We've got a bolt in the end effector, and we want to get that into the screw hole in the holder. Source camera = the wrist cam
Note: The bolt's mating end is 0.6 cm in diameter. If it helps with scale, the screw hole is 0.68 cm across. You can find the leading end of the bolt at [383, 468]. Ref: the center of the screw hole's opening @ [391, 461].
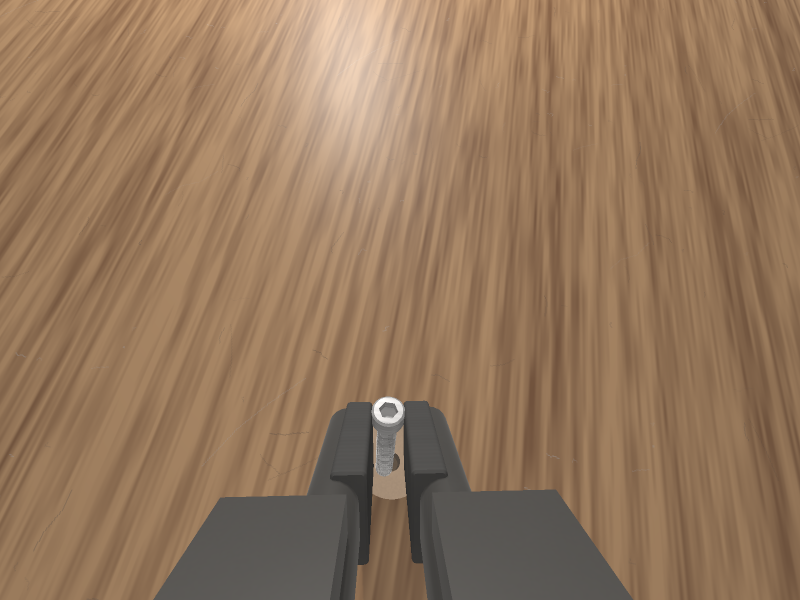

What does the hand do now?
Tilt the bolt's tail end 20.0° down in the image, pivoting on its tip. Move the bolt 2.7 mm right and 2.5 mm up in the image. Then push it straight in.
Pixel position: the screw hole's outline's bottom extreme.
[391, 471]
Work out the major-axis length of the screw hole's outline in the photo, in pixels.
19 px
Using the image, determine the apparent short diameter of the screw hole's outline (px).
18 px
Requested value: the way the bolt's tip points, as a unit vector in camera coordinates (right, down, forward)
[-0.05, 0.68, 0.73]
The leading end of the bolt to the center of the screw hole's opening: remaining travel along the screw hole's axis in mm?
Hard to tell from nearly end-on: probably 0 to 14 mm. A side view would help.
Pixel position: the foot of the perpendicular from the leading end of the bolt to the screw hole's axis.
[391, 460]
